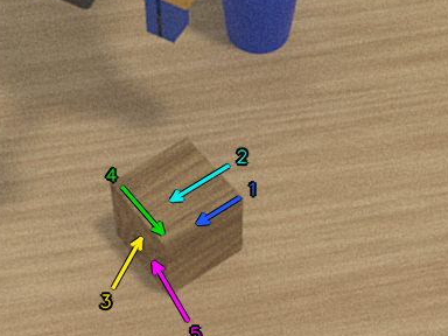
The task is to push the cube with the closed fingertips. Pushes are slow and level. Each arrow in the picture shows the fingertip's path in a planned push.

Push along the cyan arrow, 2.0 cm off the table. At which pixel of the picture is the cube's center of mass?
(177, 217)

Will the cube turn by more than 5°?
Yes
